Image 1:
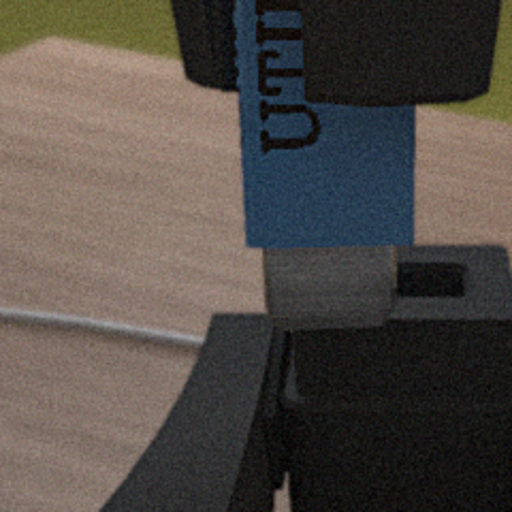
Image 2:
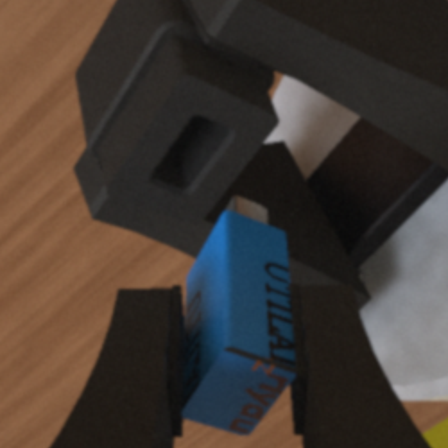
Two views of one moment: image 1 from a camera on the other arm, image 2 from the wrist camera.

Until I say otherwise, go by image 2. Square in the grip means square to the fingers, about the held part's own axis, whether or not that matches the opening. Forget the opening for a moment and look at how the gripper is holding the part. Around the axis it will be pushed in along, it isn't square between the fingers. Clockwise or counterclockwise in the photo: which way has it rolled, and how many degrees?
clockwise, 26 degrees

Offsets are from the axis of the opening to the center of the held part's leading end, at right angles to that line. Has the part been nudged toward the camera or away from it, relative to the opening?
Away from it

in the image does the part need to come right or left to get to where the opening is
left

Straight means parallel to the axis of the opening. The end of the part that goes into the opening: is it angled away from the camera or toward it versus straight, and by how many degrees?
Away from the camera, 10°

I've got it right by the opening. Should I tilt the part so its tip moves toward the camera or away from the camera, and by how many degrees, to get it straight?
Tip toward the camera, 10°

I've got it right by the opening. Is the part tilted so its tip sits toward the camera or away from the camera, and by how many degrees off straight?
Tip away from the camera, 10°

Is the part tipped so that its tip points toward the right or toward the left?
Its tip points toward the right.

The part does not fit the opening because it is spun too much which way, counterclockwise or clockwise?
counterclockwise

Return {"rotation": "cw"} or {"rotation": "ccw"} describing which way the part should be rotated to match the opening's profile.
{"rotation": "cw"}
